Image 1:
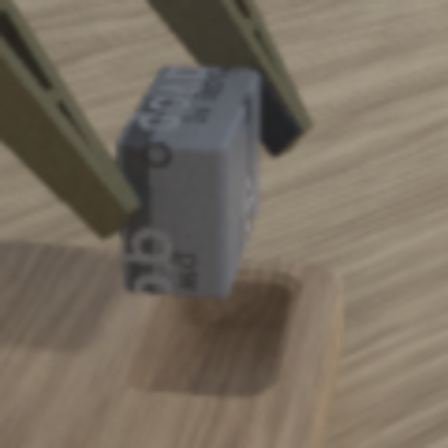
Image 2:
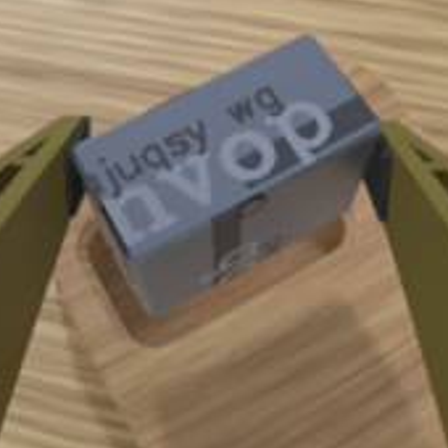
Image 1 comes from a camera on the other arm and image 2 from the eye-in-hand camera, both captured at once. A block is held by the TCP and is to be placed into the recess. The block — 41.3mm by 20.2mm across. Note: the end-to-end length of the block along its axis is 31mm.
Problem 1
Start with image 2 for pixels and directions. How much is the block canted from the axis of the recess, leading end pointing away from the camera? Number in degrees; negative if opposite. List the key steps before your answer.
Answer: If it were straight, the block would be seen about 22° from end-on
It's seen about 22° from end-on
Its top leans 22 - 22 = 0°
Final answer: 0

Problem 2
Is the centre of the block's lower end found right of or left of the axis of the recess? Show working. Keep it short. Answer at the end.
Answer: Leading end at (227, 217), recess at (217, 236)
Gap along the axis ≈ 17.5 mm
Pushed straight in, it lands at (226, 250)
Its miss has a component of 9.4 px right
Scale that way ≈ 5.08 px/mm
Offset = 9.4 / 5.08 = 1.9 mm
Final answer: Right

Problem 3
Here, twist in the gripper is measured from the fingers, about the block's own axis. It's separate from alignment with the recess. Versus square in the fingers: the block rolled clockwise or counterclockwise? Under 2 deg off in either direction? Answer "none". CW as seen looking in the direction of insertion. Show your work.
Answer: Across its leading end, its midline runs from (127, 270) to (321, 166)
Square in the fingers, that would run from (114, 215) to (339, 218)
So it's rolled about 31° counterclockwise
Final answer: Counterclockwise

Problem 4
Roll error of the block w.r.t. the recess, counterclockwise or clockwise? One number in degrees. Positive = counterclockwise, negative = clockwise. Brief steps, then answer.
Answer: Across its leading end, its midline runs from (127, 270) to (321, 166)
Matched to the recess, that would run from (127, 270) to (321, 166)
So it's rolled about 0°
Final answer: 0

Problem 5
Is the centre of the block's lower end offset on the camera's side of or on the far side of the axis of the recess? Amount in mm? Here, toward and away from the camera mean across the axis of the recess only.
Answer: 2.9 mm to the camera's side

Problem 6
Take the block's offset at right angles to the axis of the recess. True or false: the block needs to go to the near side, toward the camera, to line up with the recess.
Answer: False
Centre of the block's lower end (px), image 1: (194, 248)
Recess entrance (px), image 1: (213, 326)
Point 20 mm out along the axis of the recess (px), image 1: (211, 238)
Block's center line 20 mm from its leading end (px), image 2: (228, 169)
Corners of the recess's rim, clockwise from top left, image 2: (76, 235), (284, 128), (358, 233), (140, 356)
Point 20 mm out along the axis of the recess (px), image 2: (216, 197)
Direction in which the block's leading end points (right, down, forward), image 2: [0.01, 0.56, 0.83]
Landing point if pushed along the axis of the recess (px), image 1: (196, 325)
